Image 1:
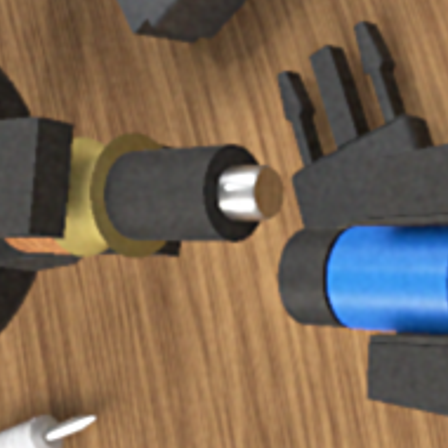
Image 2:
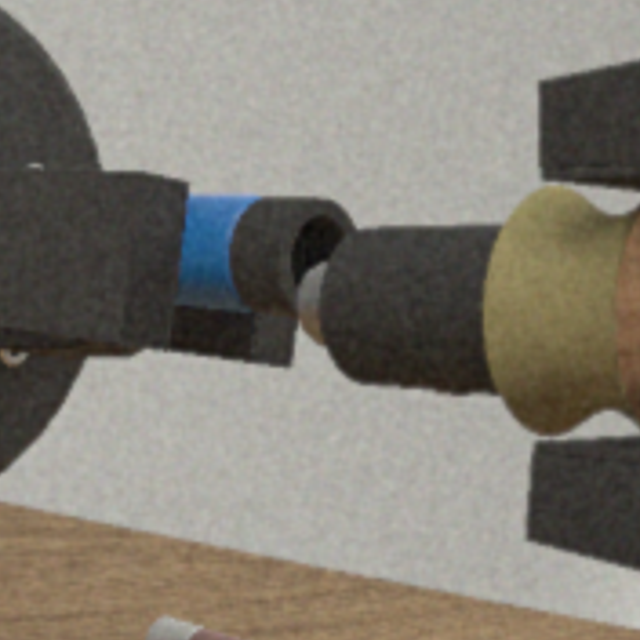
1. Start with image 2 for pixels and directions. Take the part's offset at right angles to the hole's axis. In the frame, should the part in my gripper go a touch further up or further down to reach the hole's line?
up
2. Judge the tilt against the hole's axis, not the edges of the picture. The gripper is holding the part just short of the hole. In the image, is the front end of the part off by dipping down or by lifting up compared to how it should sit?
down
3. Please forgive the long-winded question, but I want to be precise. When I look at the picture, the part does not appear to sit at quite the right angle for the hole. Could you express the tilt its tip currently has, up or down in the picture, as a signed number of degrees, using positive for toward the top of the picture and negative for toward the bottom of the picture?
-2.9°
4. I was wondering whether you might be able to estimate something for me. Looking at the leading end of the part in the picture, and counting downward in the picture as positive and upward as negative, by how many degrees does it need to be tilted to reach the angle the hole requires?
-2.9°
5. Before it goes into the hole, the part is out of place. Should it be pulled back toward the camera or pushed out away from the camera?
Pushed out
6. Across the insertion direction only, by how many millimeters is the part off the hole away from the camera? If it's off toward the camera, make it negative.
-11 mm
